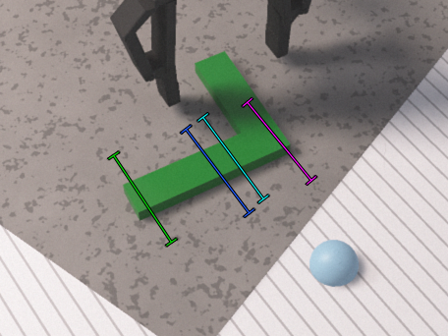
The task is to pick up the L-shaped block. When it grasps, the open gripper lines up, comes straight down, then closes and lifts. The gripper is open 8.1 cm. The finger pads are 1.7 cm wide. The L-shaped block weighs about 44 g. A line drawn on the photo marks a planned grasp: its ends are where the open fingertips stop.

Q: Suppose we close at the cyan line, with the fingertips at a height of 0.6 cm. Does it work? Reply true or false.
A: true
